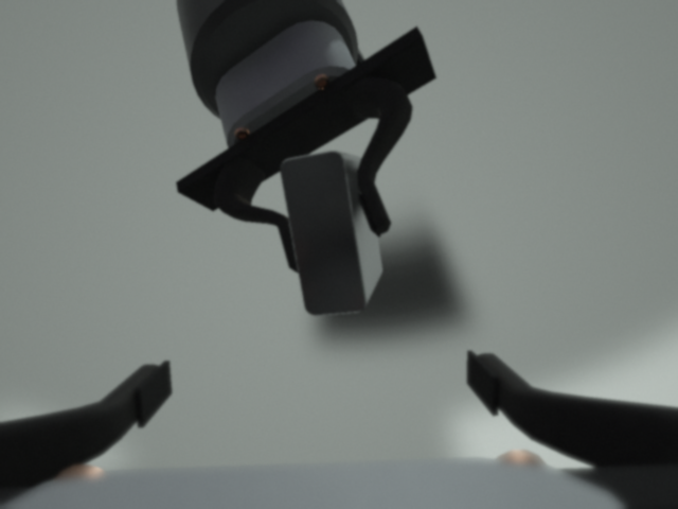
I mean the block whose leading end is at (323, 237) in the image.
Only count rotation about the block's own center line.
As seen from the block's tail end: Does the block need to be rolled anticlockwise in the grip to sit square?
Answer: no

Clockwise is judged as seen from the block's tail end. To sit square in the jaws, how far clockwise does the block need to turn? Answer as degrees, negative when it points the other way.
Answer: 19
